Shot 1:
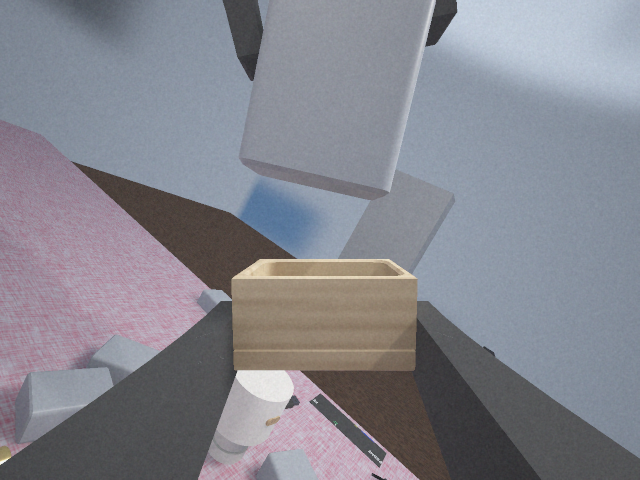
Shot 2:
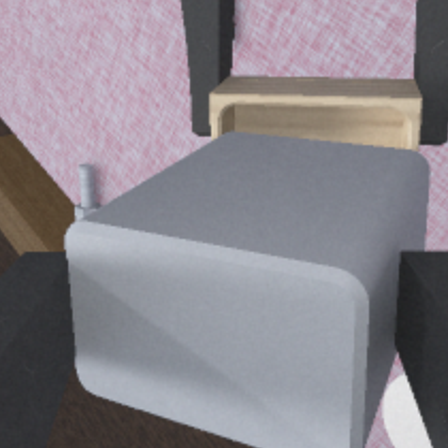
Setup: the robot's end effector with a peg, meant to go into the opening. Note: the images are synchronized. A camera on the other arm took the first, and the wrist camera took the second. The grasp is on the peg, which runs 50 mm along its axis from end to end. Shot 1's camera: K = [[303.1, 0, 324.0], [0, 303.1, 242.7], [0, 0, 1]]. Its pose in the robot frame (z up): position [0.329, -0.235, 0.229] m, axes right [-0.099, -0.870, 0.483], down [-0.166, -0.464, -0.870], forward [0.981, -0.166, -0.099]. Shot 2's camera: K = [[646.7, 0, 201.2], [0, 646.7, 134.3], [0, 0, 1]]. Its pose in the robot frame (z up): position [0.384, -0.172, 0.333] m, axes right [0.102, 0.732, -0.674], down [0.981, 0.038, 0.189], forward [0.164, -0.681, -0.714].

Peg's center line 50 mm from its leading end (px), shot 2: [197, 345]
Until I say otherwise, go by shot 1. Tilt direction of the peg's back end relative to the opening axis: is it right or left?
Right
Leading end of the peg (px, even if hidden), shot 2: [316, 205]
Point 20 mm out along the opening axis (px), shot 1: [324, 199]
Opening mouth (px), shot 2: [310, 166]
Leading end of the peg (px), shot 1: [314, 184]
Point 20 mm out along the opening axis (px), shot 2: [302, 197]
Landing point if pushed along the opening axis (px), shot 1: [314, 266]
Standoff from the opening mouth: 24.3 mm
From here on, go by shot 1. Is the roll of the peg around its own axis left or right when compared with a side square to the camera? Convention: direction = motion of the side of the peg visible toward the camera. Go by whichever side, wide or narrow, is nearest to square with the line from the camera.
Left
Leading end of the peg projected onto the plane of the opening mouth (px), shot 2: [323, 166]
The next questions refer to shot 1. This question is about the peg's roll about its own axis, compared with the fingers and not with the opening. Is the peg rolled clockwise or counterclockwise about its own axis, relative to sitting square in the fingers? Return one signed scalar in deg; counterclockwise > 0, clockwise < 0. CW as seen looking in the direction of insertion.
0
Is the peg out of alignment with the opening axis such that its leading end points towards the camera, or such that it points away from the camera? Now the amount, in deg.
0 degrees
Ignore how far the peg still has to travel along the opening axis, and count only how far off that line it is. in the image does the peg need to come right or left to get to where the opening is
right
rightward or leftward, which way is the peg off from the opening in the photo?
leftward
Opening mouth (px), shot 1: [324, 266]
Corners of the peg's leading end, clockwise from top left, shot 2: [224, 134], [425, 155], [416, 282], [225, 247]
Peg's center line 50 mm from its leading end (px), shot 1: [353, 6]
